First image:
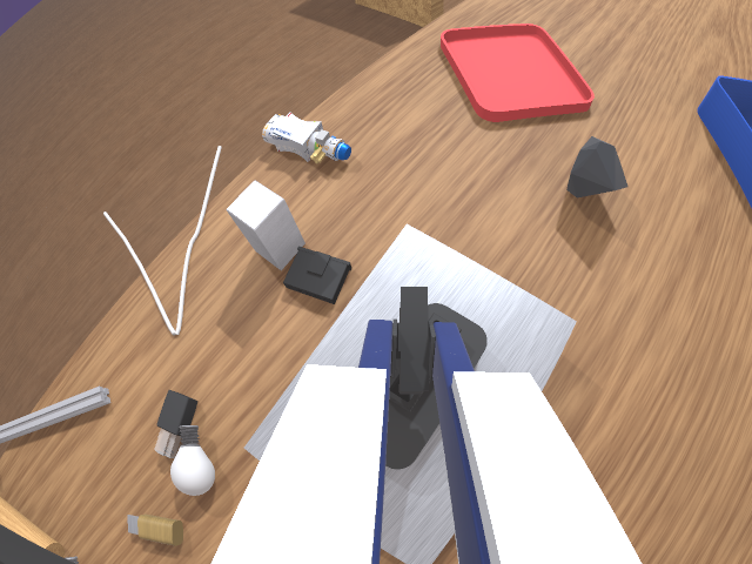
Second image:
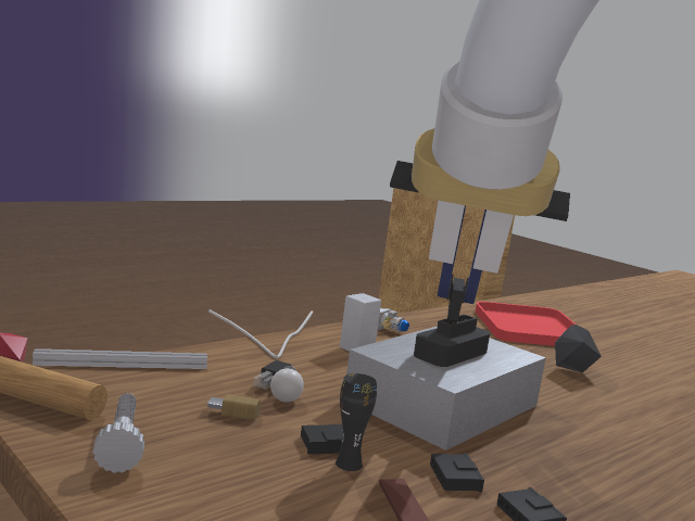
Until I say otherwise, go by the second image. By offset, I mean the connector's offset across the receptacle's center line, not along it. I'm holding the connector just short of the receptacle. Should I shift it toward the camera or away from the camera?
I should shift it toward the camera.

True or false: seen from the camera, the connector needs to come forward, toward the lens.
True

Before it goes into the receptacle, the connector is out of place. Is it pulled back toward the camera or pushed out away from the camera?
Pushed out

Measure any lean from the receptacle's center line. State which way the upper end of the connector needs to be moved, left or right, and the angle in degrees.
Left, 2.9 degrees

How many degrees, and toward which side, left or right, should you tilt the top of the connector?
2.9 degrees, left

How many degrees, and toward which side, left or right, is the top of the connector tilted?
2.9 degrees, right

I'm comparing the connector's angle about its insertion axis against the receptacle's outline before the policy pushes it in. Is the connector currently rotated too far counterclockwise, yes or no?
Yes.

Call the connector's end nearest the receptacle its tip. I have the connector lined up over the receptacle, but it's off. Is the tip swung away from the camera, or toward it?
Away from the camera.

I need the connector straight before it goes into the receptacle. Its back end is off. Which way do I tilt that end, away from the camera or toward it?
Away from the camera.

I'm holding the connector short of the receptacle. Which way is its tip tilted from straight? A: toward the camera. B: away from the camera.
B

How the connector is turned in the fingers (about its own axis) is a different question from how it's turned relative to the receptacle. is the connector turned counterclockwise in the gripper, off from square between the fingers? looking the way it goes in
yes

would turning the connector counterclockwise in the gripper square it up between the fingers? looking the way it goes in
no

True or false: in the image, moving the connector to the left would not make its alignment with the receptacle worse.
False

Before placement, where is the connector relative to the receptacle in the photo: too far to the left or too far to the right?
It's too far to the left.

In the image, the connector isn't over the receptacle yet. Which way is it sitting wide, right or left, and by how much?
Left, 4.7 mm
